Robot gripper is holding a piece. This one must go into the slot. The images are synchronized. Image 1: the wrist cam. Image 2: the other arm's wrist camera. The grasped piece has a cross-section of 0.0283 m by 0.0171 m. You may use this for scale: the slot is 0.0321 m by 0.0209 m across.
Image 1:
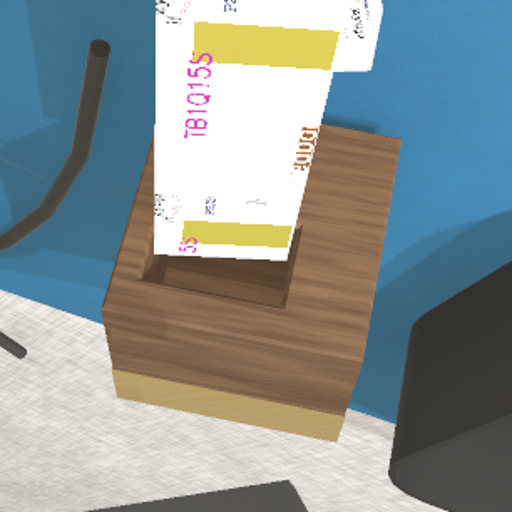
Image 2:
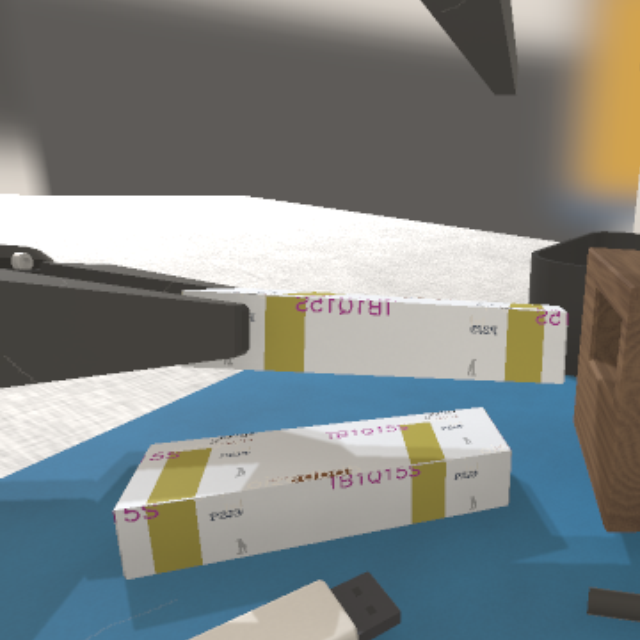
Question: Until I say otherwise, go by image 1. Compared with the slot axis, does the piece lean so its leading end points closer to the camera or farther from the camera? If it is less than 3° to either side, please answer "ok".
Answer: ok
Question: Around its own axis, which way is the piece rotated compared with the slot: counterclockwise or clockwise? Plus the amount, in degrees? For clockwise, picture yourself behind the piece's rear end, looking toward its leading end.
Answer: 11° counterclockwise
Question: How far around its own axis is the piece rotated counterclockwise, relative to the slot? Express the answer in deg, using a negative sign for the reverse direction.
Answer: 11
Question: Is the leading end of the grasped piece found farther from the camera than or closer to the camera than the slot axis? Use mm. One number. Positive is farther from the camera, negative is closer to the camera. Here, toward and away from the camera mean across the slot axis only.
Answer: -0.1
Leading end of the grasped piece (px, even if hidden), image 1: (221, 224)
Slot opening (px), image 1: (220, 251)
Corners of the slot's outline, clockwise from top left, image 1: (162, 200), (297, 226), (281, 304), (140, 276)
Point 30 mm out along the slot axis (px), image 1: (222, 171)
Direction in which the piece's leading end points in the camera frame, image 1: [-0.08, 0.38, 0.92]
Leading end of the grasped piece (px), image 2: (561, 341)
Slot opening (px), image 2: (603, 343)
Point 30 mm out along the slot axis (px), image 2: (489, 338)
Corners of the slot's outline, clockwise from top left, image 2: (596, 291), (620, 321), (611, 404), (589, 359)
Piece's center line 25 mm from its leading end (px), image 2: (465, 336)
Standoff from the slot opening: 11.1 mm
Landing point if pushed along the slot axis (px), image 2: (603, 342)
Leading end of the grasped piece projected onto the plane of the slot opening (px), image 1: (220, 251)
